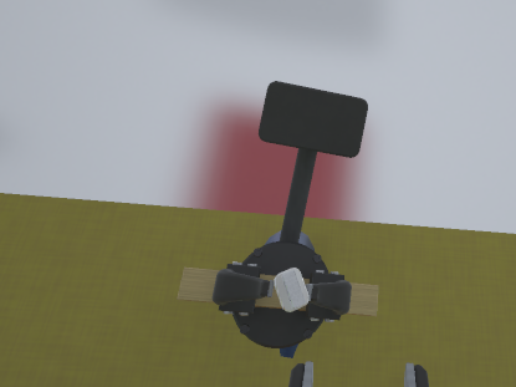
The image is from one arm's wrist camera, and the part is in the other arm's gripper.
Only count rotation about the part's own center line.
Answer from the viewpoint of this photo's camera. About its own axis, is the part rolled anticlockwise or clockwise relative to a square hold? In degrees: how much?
anticlockwise, 28 deg
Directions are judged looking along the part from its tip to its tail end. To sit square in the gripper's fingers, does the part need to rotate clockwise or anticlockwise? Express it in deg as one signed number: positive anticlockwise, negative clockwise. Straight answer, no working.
-28
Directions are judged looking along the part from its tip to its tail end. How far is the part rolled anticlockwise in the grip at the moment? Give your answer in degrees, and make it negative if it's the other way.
28
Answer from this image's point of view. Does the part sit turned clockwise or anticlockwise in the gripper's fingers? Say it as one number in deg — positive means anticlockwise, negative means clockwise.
28
